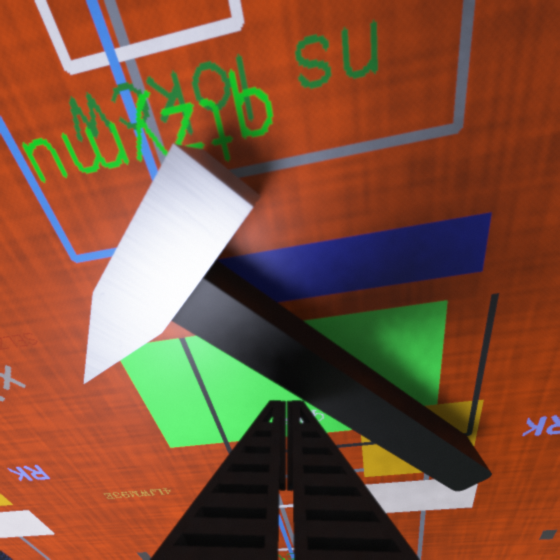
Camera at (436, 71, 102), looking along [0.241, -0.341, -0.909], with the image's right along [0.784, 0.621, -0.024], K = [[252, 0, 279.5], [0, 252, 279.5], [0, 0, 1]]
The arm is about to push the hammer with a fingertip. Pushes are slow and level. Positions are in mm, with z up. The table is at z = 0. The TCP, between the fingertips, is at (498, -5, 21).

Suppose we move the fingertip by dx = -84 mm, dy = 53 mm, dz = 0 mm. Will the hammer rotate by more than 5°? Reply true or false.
true

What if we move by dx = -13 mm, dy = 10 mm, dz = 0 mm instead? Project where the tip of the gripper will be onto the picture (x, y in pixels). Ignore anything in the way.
(277, 377)
